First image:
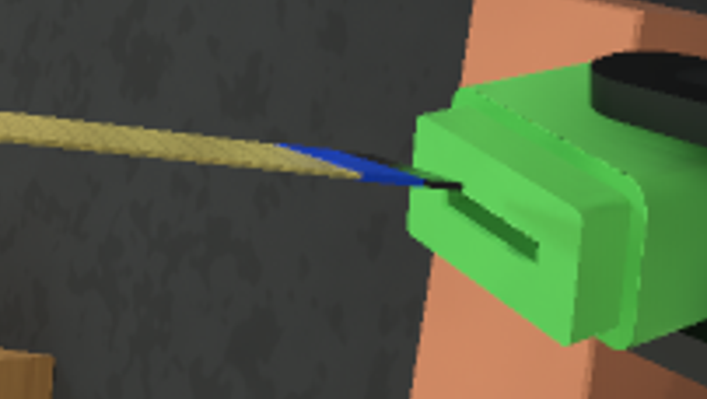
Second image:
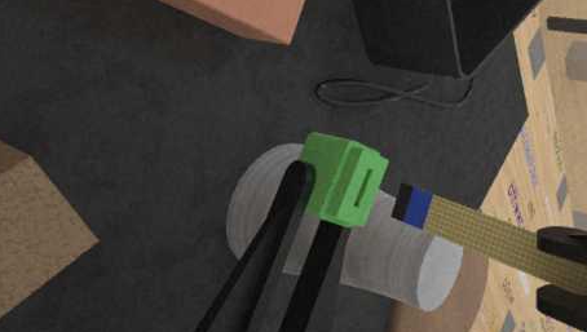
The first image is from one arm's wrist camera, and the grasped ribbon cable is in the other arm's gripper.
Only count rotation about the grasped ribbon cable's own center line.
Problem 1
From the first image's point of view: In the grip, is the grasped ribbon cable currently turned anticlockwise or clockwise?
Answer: clockwise

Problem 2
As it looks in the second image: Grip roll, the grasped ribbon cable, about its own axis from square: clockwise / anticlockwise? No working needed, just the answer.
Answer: clockwise

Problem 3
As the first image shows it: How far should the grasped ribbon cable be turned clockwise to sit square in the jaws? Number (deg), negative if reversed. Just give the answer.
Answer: -13

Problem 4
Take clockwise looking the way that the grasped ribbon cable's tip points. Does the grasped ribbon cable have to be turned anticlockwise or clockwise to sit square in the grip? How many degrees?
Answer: anticlockwise, 13 degrees
